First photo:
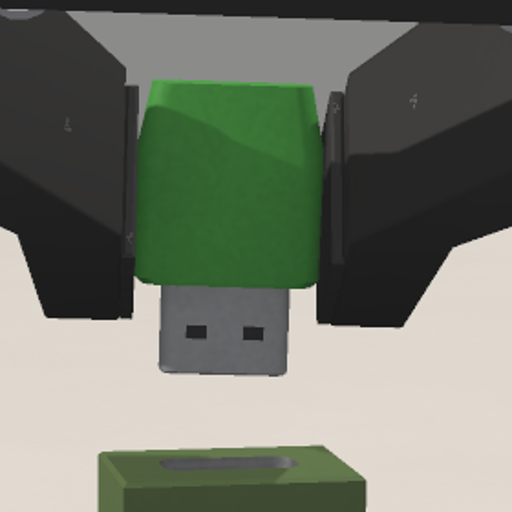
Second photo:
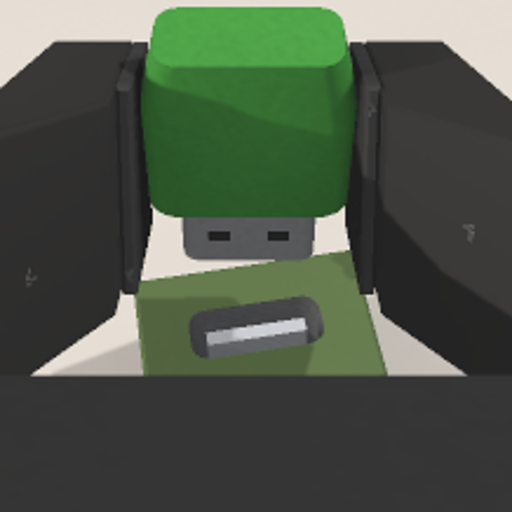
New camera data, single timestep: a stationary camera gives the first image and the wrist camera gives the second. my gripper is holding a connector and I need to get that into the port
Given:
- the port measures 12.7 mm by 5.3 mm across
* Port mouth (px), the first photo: (229, 463)
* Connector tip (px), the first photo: (222, 371)
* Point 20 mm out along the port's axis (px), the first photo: (232, 248)
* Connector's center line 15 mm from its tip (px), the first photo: (227, 211)
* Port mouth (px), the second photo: (256, 326)
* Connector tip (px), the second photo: (248, 241)
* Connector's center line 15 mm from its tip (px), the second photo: (248, 136)
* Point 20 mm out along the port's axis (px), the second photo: (252, 196)
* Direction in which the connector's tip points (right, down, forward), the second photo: [0.00, 0.69, 0.73]
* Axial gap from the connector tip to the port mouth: 7.9 mm
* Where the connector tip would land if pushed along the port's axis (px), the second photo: (250, 289)
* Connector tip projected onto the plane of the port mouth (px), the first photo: (221, 454)
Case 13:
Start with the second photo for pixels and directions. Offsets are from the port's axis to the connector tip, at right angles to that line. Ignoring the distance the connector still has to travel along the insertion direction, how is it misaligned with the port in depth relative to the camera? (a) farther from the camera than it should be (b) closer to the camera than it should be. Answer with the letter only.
a
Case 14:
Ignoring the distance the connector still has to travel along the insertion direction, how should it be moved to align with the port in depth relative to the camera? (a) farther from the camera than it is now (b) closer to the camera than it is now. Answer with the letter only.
b
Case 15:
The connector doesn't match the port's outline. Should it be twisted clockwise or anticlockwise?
anticlockwise
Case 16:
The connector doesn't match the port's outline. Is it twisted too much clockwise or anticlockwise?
clockwise
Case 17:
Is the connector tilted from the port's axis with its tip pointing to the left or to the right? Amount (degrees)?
1.1° left
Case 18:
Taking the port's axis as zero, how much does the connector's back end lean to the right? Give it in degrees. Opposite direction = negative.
1.1
